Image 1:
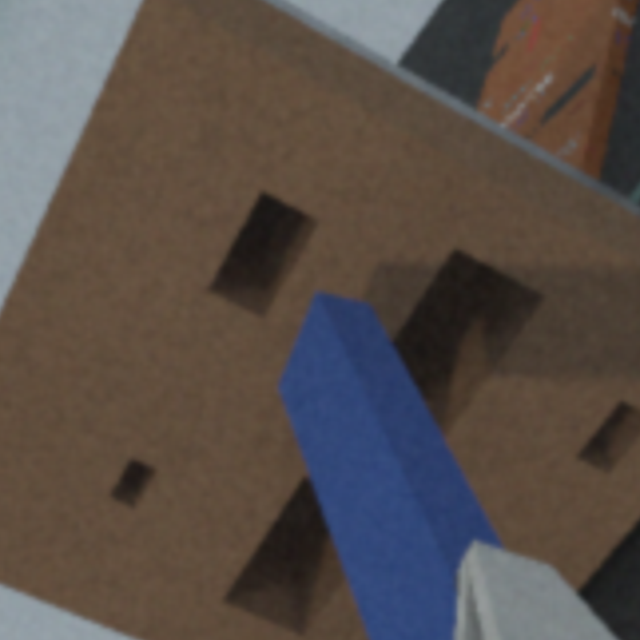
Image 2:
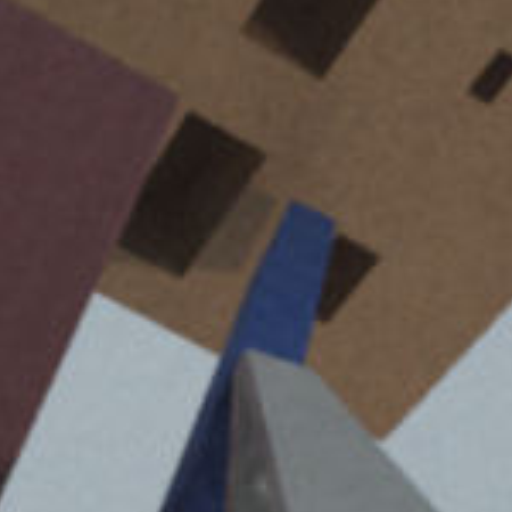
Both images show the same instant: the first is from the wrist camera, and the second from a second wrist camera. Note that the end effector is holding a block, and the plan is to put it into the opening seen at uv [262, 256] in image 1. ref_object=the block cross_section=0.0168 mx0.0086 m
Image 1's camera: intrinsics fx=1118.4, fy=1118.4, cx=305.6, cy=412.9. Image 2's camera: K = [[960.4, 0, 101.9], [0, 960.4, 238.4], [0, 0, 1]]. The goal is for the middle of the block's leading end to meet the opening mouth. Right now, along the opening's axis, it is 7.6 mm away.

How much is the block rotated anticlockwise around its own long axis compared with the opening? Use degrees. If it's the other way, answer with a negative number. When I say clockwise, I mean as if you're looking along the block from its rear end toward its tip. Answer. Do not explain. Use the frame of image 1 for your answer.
9

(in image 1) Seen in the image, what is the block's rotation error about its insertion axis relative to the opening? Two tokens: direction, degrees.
anticlockwise 9

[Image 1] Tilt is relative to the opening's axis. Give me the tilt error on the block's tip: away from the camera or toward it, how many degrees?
Toward the camera, 5°

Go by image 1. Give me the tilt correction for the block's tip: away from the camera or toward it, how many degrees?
Away from the camera, 5°

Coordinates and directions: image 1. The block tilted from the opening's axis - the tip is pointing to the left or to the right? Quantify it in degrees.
12° left

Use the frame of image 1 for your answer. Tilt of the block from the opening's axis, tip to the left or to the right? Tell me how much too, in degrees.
12° left

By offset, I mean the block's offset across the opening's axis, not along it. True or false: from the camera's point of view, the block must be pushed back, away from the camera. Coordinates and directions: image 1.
False

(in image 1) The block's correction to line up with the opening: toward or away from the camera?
Toward

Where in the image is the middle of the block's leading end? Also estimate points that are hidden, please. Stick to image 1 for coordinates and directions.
[321, 342]

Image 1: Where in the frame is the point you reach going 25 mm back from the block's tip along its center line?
[364, 438]

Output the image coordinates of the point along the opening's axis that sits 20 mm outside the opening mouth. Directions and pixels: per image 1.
[258, 311]

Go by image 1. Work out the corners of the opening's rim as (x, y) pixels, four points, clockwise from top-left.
[261, 190], [320, 221], [263, 318], [206, 289]

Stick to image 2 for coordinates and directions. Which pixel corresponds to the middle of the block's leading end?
[294, 246]

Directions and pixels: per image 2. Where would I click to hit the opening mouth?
[332, 280]

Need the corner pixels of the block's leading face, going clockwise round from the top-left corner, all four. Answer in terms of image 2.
[294, 203], [330, 220], [293, 288], [259, 272]

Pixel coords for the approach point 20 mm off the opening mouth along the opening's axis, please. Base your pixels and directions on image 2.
[346, 337]

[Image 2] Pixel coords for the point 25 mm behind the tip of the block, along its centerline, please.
[275, 306]

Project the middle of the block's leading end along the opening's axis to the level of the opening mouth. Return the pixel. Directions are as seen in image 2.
[290, 227]

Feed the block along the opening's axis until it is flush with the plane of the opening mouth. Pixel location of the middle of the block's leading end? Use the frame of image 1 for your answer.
[321, 321]

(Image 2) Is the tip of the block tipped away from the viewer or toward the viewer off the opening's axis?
Away

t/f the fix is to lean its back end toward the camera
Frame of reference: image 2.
false
